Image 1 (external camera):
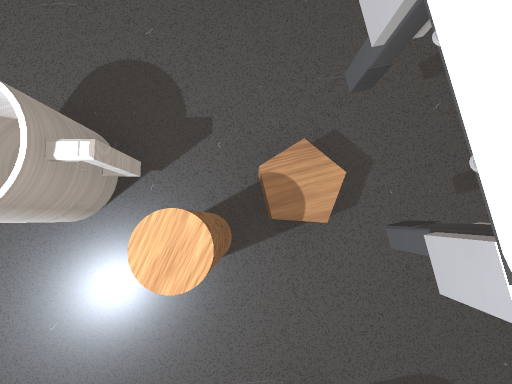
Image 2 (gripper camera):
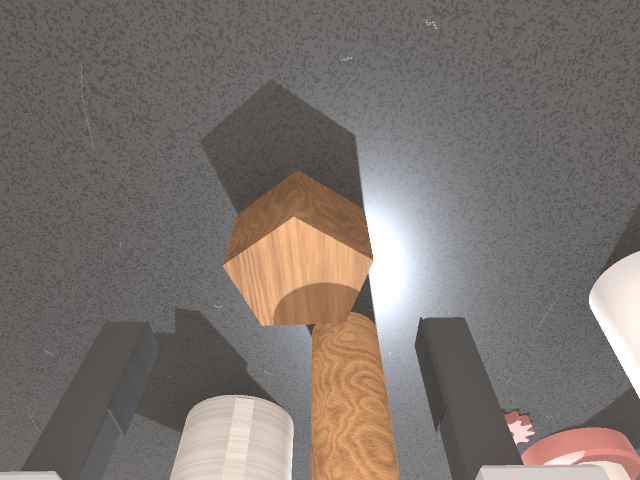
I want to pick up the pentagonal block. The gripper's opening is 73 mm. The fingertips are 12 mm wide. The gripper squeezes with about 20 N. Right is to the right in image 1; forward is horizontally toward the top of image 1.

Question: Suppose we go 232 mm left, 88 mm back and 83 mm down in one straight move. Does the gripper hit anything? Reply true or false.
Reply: true
